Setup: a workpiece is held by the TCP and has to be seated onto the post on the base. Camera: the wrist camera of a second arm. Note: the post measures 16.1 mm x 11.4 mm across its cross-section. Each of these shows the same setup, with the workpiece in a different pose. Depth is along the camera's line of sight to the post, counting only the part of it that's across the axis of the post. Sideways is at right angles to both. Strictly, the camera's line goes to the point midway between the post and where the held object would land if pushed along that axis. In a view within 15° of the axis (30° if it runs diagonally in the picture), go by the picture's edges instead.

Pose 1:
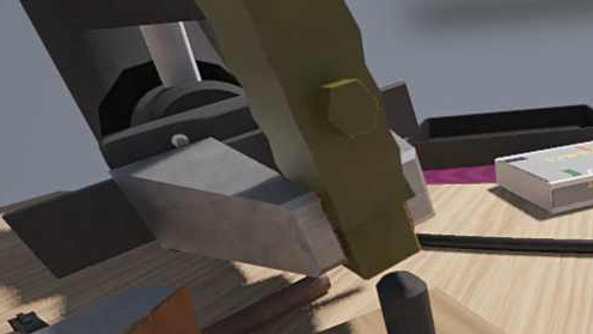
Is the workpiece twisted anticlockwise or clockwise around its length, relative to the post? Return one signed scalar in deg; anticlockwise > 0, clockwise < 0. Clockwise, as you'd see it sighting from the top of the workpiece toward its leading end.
4

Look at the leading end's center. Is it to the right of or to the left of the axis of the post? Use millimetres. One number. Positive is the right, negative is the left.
-4

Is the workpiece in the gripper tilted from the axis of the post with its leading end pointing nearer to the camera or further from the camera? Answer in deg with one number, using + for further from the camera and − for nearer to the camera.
3

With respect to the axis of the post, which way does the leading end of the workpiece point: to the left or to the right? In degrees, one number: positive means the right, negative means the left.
8

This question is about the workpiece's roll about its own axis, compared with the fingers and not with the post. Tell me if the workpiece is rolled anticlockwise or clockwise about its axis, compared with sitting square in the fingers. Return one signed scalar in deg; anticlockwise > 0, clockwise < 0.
0
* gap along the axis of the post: 9 mm

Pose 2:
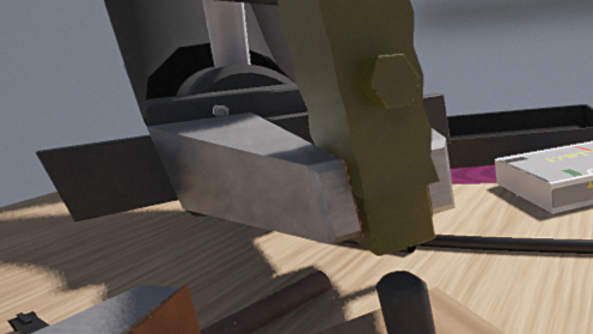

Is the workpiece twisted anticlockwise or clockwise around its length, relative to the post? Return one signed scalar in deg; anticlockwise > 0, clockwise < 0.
0

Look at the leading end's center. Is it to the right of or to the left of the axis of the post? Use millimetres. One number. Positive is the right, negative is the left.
0

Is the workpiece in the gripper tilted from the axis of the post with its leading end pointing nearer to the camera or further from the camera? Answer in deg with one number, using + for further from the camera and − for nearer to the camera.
0

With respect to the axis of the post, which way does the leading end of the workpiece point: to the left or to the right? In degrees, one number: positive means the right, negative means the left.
0

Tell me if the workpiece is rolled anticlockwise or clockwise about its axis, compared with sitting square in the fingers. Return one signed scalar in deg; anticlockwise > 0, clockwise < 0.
0
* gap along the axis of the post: 12 mm

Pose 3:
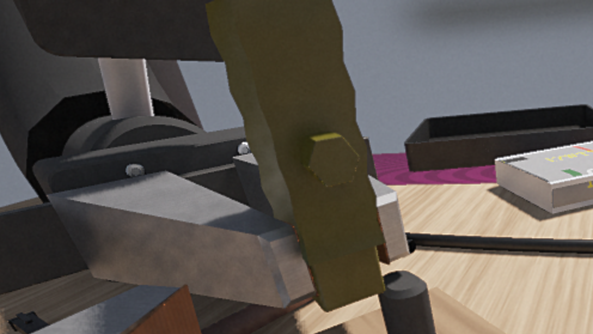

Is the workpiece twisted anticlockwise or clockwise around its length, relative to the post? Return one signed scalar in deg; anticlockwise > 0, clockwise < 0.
0

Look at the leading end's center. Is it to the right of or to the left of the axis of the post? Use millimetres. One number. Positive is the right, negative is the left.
-14

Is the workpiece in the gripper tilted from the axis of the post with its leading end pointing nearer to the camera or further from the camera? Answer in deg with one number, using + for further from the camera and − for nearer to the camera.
2

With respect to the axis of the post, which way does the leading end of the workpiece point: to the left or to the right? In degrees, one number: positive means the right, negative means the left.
-1

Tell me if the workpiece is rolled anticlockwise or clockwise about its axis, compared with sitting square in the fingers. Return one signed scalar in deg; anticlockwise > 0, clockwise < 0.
-11
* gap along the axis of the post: 1 mm
